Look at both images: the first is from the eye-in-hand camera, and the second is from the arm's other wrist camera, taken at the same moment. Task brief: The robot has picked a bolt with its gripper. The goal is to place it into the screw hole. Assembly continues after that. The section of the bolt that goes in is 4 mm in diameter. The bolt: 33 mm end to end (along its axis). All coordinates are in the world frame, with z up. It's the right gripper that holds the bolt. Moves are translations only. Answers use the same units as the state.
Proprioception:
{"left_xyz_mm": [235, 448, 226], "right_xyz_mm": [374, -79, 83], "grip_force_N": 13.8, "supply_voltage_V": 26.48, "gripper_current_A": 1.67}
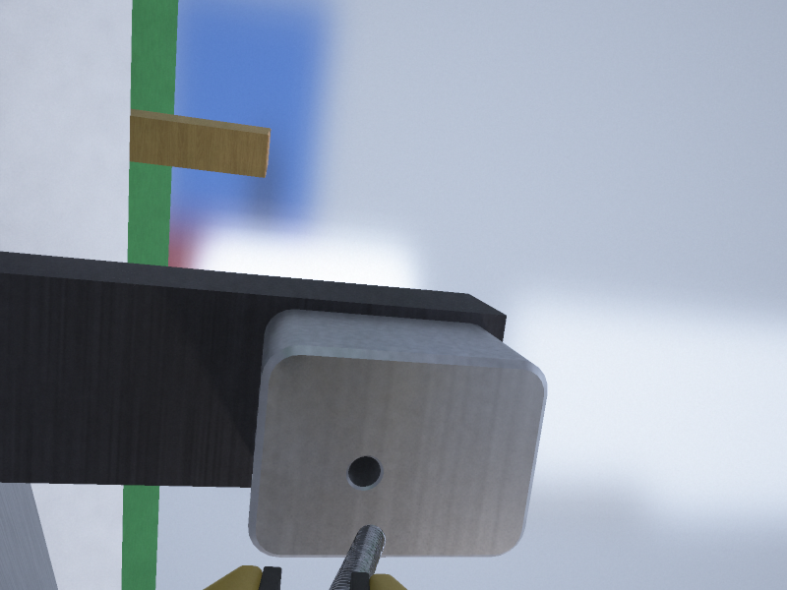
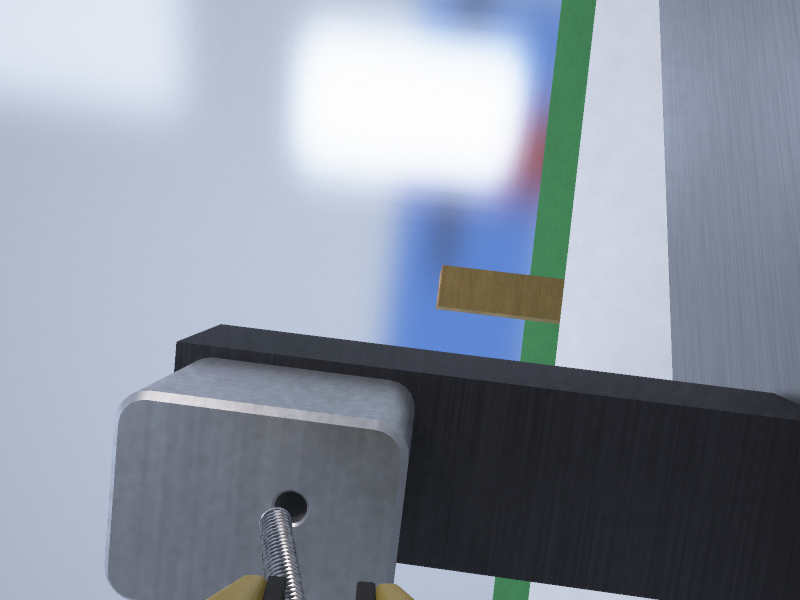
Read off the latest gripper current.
1.67 A

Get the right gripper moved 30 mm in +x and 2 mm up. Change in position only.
[30, 0, 2]
